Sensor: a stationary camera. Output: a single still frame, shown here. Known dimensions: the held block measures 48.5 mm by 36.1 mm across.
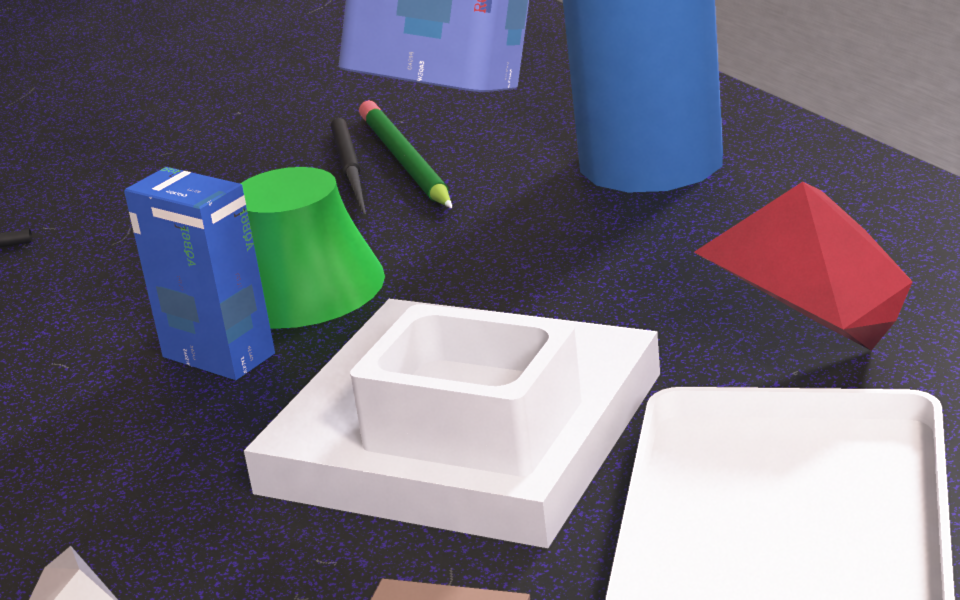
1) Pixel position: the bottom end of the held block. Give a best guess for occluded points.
[428, 78]
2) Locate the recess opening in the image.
[463, 349]
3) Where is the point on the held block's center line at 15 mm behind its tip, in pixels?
[434, 29]
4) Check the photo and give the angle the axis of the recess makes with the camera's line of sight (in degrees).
60
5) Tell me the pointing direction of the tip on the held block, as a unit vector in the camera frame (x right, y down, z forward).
[-0.13, 0.97, 0.21]
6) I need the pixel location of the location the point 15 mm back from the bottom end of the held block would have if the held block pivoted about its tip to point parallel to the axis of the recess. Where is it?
[422, 31]
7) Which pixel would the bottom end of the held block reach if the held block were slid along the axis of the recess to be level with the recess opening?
[464, 349]
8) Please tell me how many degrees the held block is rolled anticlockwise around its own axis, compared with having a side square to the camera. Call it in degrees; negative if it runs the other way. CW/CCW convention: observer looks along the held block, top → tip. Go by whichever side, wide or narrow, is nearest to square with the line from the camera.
-23
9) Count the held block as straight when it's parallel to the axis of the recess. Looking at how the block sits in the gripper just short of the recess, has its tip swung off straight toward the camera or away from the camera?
Its tip has swung 16° toward the camera.
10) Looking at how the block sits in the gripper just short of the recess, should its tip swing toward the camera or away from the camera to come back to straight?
Its tip should swing 16° away from the camera.
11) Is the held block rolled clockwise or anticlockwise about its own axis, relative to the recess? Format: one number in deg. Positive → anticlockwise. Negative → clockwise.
+3
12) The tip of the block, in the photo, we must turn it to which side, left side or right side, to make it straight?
right
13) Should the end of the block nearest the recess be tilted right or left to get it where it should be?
right
